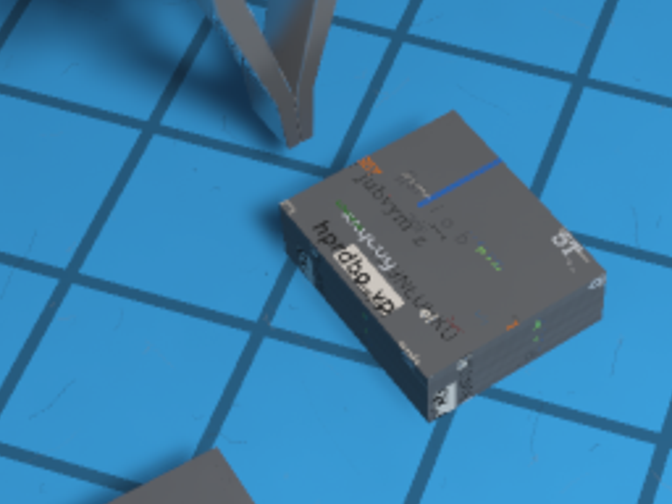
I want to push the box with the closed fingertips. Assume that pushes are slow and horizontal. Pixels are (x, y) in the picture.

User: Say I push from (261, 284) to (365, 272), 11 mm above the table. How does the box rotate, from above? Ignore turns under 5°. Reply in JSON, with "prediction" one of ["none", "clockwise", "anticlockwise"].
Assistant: {"prediction": "none"}
